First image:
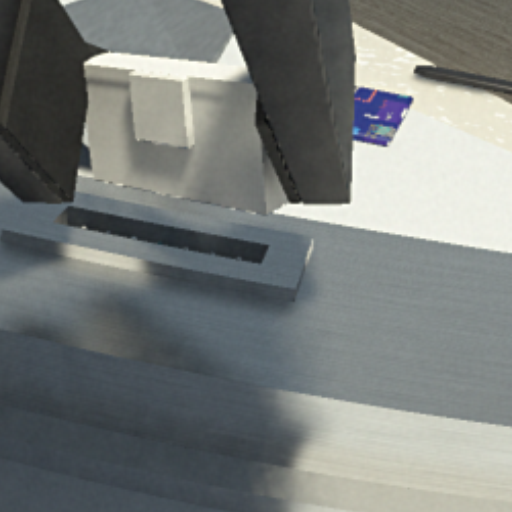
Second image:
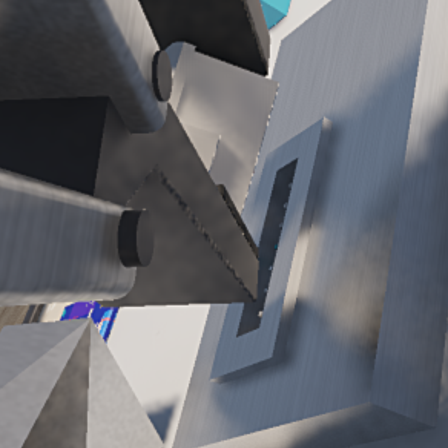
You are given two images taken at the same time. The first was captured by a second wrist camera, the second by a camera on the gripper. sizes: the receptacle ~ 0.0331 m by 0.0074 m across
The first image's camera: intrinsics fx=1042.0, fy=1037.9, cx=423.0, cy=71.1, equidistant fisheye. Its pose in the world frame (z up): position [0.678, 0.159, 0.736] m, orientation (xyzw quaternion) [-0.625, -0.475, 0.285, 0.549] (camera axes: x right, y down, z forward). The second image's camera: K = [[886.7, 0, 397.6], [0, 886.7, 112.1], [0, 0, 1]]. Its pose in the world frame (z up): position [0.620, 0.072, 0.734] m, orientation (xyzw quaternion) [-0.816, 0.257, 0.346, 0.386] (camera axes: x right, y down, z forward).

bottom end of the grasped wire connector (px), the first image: (189, 190)
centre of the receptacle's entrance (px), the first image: (160, 234)
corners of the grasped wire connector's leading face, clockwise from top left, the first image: (93, 180), (123, 167), (295, 200), (266, 216)
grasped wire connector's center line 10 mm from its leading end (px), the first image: (182, 123)
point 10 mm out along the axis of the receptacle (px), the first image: (166, 174)
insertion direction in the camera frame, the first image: [-0.17, 0.96, 0.23]
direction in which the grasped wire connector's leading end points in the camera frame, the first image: [0.03, 0.97, 0.24]
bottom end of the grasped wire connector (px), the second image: (244, 174)
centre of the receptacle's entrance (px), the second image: (268, 243)
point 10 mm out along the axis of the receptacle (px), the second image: (219, 220)
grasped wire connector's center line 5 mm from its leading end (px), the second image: (217, 167)
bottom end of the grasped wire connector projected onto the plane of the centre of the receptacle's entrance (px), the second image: (299, 202)
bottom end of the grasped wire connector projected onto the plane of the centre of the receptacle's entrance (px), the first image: (182, 261)
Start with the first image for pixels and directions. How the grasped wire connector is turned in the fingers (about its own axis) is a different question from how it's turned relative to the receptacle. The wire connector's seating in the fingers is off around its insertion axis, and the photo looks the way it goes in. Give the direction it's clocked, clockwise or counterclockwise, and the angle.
clockwise, 25.9°
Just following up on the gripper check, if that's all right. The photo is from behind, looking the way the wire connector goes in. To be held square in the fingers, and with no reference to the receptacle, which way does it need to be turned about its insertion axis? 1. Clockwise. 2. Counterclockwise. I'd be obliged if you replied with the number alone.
2
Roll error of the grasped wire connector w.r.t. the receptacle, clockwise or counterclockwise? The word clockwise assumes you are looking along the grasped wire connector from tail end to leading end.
clockwise
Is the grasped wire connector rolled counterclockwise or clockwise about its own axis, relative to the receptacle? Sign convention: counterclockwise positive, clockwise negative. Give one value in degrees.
-25.9
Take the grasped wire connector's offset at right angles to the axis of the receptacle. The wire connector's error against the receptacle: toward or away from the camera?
Toward
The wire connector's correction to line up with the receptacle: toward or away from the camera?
Away
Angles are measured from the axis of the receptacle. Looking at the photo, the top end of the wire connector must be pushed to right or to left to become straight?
right
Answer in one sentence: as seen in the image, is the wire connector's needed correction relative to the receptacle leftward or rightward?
Its needed correction is leftward.
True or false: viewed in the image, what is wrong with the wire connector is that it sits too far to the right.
True
